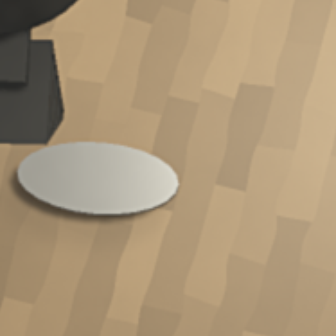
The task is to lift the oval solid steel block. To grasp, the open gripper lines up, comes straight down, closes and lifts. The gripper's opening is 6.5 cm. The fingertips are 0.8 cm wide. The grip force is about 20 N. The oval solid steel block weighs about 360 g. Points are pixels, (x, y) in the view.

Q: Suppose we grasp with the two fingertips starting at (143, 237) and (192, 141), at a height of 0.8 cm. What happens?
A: It slips out as the fingers close.
